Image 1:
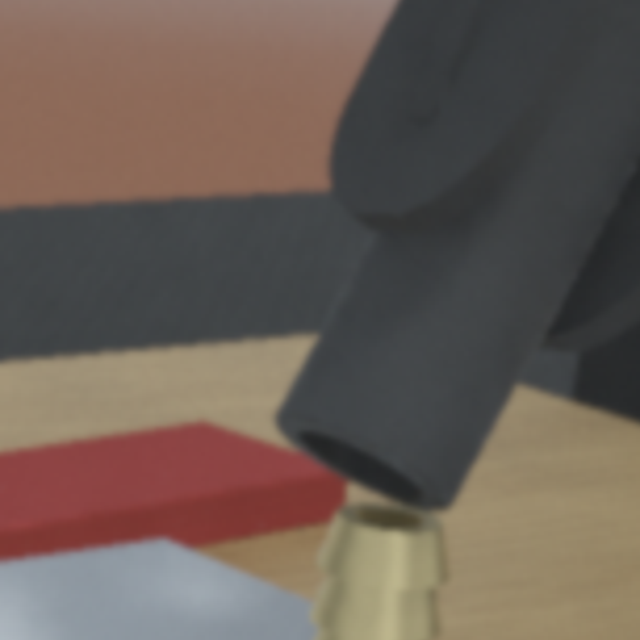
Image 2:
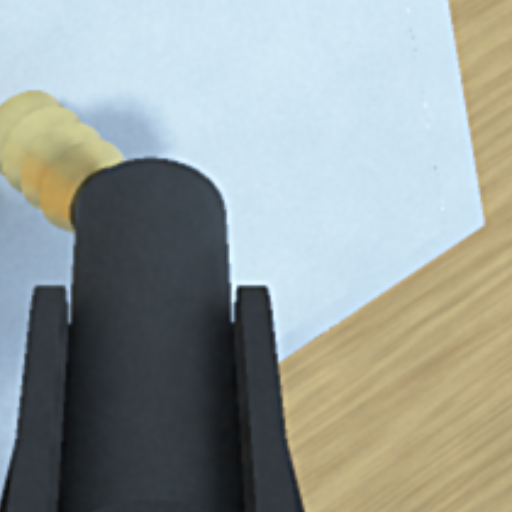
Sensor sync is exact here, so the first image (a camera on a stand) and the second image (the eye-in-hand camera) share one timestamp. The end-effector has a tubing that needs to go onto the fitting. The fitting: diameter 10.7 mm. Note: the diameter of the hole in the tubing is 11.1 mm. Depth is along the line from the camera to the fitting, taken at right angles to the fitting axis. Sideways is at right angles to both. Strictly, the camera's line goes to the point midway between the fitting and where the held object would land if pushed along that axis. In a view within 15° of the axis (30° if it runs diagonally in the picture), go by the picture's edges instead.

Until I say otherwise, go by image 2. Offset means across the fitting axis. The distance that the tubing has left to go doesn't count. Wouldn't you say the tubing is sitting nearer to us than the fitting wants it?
No

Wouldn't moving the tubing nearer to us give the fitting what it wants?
Yes

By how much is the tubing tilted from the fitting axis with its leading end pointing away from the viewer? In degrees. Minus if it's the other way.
13

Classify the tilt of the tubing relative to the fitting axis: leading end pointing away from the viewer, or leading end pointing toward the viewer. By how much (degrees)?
13 degrees away
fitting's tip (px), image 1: (390,517)
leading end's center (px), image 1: (360,465)
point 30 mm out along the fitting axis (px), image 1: (444,135)
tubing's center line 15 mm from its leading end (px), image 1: (450,298)
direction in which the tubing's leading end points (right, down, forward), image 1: [-0.48, 0.88, -0.02]
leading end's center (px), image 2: (151,214)
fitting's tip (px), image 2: (103,203)
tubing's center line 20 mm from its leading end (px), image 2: (151,361)
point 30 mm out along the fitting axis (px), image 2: (270,350)
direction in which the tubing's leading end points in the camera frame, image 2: [0.00, -0.49, 0.87]
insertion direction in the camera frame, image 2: [-0.52, -0.27, 0.81]
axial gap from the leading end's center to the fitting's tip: 4.3 mm
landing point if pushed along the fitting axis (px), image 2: (130,196)
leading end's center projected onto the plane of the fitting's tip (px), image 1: (353,517)
